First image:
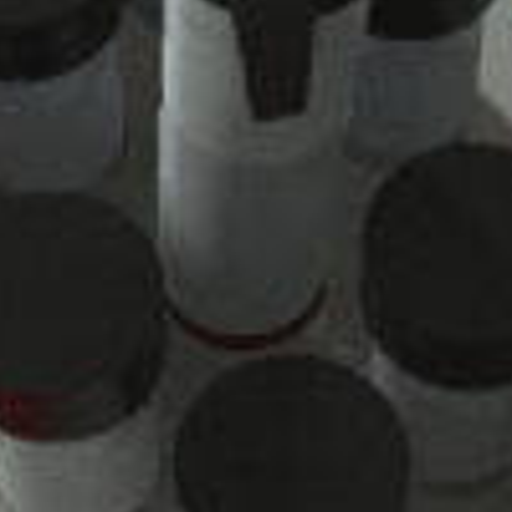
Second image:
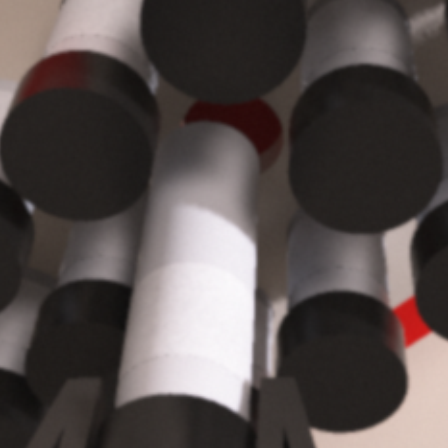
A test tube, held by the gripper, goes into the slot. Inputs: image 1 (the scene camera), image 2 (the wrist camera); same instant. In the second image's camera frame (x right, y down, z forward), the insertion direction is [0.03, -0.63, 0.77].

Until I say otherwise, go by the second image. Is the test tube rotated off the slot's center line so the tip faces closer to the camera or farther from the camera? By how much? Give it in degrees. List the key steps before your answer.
Tip at (207, 162)
50 mm back along its center line: (183, 399)
If it were straight, that would be at (180, 380)
The difference has a component of 19.3 px farther from the camera
At about 6.11 px/mm, that's 19.3 / 6.11 = 3.2 mm
Its back end leans asin(3.2 / 50) = 4° that way, so its tip points closer to the camera
So: 4° closer

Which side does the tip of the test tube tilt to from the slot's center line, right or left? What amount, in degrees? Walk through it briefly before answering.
Tip at (207, 162)
50 mm back along its center line: (183, 399)
If it were straight, that would be at (180, 380)
The difference has a component of 4.8 px right
At about 8.33 px/mm, that's 4.8 / 8.33 = 0.6 mm
Its back end leans asin(0.6 / 50) = 1° that way, so its tip points left
So: 1° left

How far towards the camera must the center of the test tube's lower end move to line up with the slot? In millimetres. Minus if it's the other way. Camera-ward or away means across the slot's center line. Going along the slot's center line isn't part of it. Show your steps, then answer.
The second image: tip at (207, 162), slot at (231, 136)
The first image: tip at (240, 265), slot at (244, 277)
Let g be the gap along the axis, d the offset away from the second image's camera, and s the offset to the right in the second image
s ≈ -3.4 mm
In the second image it looks 4.3 mm out along the axis: 0.5 g + 0.87 d + 0.02 s = 4.3
In the first image it looks -0.3 mm across the axis (right is positive): 1.0 d - 0.02 s = -0.3
Solving: g = 9.4 mm, d = -0.4 mm
So: -0.4

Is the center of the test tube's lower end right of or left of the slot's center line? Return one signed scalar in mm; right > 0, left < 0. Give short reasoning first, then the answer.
Tip at (207, 162), slot at (231, 136)
Gap along the axis ≈ 9.4 mm
Pushed straight in, it lands at (211, 132)
Its miss has a component of 21.3 px left
Scale that way ≈ 6.31 px/mm
Offset = 21.3 / 6.31 = 3.4 mm
So: -3.4

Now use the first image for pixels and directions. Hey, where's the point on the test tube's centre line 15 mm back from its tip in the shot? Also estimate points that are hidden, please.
(247, 189)

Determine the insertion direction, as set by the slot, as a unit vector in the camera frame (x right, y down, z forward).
[-0.05, 0.49, 0.87]

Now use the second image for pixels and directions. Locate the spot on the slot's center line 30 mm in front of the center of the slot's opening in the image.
(221, 245)

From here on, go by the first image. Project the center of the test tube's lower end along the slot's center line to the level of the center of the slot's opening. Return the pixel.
(241, 307)

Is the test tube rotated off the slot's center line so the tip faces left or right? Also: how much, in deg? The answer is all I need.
4° left
